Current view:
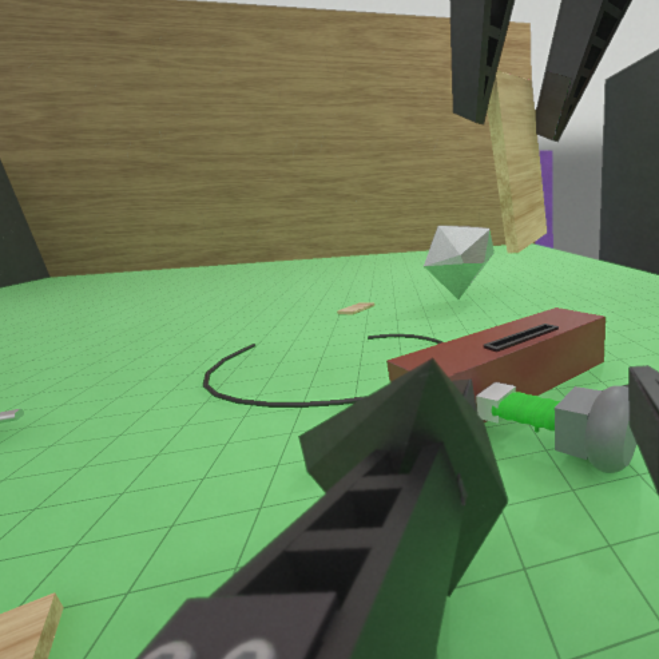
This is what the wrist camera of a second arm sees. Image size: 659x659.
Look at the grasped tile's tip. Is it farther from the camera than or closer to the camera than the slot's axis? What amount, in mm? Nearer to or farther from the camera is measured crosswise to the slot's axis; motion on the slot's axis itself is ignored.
Can't tell exactly from this view: probably between 9.0 mm closer and 2.0 mm farther. I'd look again from closer, or from another side.

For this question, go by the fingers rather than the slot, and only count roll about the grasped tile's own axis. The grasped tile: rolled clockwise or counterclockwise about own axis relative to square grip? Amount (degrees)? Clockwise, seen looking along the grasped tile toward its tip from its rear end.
counterclockwise, 23°

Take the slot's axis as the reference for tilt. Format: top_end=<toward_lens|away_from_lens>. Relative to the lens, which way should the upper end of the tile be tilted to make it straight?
top_end=away_from_lens

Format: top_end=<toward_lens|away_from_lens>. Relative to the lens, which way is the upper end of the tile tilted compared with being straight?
top_end=toward_lens

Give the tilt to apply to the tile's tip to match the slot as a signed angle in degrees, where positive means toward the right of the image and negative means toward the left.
-5°

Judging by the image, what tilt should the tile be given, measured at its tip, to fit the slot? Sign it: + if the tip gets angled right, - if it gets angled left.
-5°

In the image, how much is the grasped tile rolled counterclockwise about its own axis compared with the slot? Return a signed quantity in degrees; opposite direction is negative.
23

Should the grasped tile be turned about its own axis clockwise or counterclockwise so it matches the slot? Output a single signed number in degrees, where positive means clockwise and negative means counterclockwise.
23
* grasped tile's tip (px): (528, 242)
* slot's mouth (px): (522, 335)
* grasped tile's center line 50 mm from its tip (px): (516, 137)
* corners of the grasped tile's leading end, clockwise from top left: (507, 253), (537, 233), (547, 232), (518, 253)
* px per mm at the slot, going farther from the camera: 0.5

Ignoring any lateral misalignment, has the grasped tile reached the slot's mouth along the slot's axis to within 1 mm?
no
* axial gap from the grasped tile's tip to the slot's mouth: 52.2 mm
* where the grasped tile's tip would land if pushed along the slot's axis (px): (531, 335)
